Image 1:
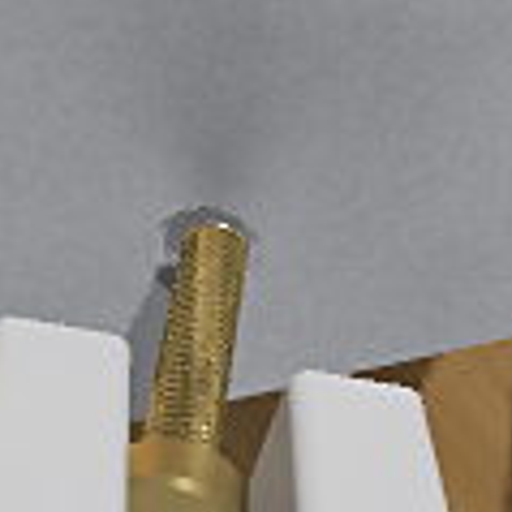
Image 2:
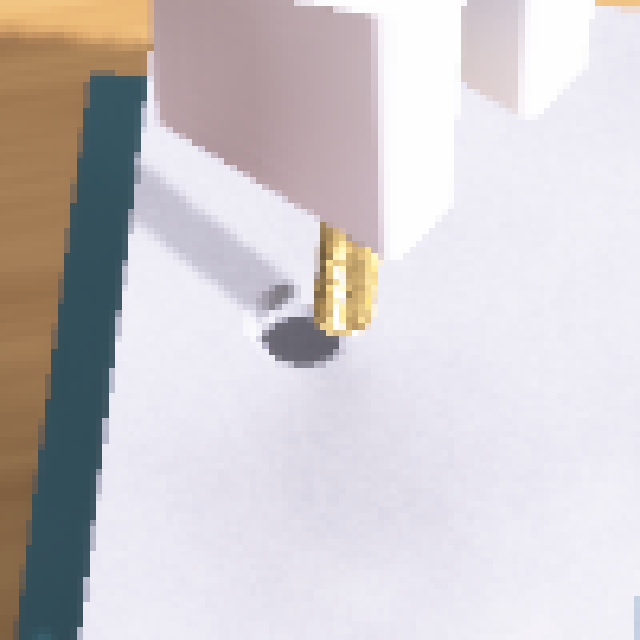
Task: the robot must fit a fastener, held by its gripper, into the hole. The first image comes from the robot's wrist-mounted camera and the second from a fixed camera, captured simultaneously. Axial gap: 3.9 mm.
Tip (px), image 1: [215, 248]
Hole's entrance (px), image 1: [205, 255]
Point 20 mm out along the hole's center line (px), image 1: [194, 440]
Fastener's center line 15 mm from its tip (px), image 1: [190, 387]
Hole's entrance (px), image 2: [300, 324]
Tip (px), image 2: [342, 314]
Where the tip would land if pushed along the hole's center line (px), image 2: [339, 346]
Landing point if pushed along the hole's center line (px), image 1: [216, 215]

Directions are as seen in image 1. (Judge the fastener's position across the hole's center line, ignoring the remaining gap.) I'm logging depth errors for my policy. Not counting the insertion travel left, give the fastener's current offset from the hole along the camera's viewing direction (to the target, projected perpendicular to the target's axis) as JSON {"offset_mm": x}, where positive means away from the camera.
{"offset_mm": -3.7}

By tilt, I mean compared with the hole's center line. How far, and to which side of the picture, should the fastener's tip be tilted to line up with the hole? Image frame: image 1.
4° to the left

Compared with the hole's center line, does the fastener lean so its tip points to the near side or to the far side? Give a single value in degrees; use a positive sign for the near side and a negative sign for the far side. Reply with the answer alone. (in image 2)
4

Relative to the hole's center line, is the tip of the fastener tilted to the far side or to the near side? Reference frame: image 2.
Near side
